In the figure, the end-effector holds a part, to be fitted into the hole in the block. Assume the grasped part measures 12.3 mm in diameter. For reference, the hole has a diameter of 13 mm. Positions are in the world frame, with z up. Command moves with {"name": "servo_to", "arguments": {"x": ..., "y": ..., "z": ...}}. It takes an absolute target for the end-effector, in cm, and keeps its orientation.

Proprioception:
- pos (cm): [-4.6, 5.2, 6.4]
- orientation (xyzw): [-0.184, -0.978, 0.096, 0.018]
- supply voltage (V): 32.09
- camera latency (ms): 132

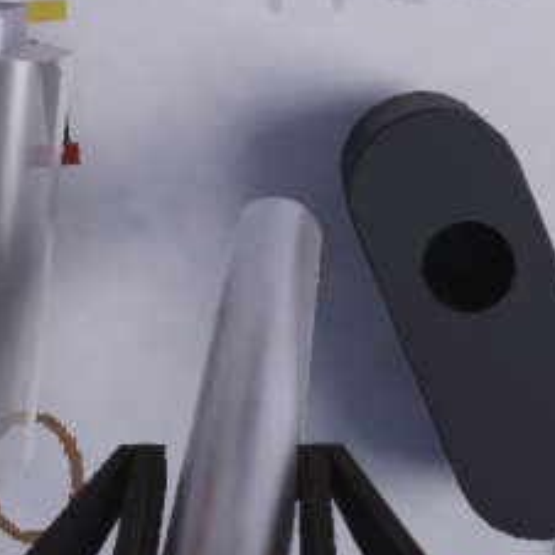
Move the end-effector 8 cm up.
{"name": "servo_to", "arguments": {"x": -4.6, "y": 5.2, "z": 14.4}}
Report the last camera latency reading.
132 ms
